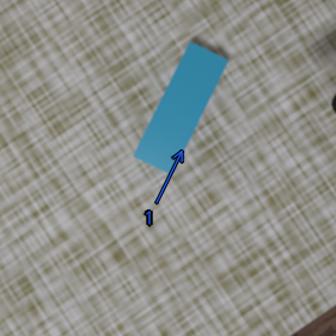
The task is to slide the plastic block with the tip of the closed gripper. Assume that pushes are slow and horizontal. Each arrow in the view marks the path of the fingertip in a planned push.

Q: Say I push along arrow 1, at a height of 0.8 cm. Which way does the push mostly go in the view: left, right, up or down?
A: up

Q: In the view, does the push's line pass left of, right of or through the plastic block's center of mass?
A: Right of it

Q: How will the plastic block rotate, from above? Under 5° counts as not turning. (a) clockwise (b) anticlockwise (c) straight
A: b
